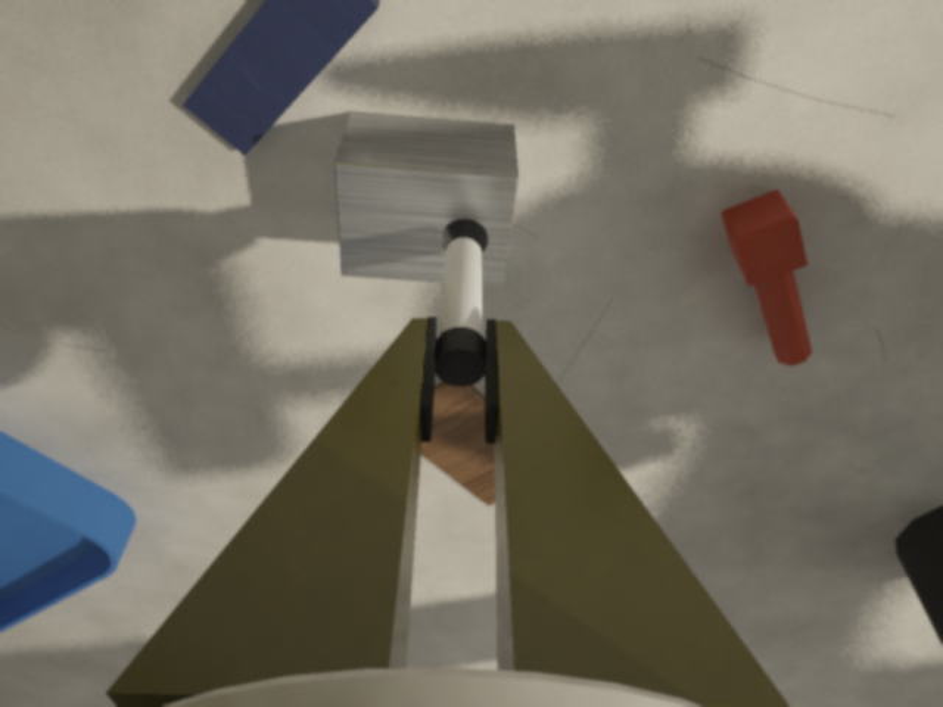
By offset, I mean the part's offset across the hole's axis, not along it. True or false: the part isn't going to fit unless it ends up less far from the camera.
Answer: False

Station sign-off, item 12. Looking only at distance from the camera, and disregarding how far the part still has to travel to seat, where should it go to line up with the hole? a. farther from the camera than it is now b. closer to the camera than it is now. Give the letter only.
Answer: a

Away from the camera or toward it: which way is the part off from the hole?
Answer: toward
